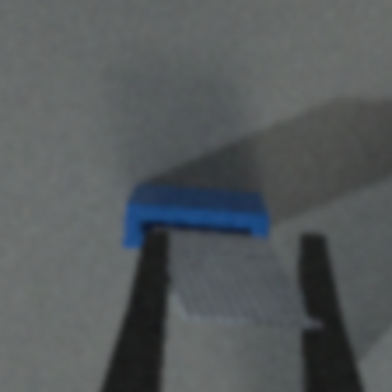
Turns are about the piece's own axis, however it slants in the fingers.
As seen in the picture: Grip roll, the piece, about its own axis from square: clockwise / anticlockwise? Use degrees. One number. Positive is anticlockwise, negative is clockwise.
-7
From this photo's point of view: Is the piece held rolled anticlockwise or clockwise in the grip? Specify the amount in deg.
clockwise, 7°
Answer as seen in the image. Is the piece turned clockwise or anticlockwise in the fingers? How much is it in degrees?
clockwise, 7°
